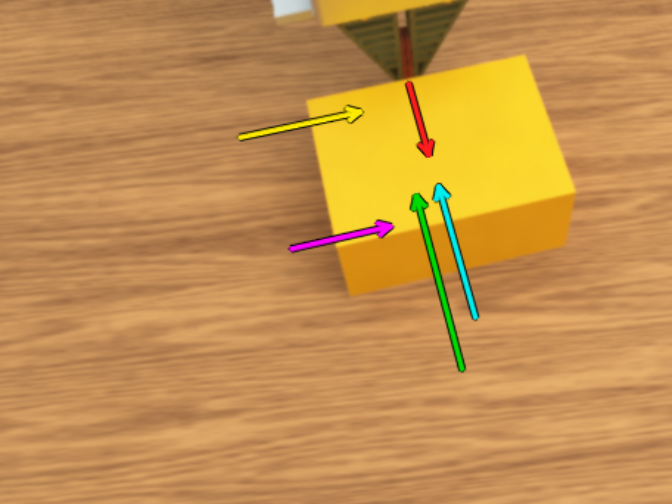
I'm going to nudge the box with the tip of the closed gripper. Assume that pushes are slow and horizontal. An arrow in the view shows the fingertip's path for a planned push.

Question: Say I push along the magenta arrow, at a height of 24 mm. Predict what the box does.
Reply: It slides, and turns counterclockwise by about 15° (seen from above).
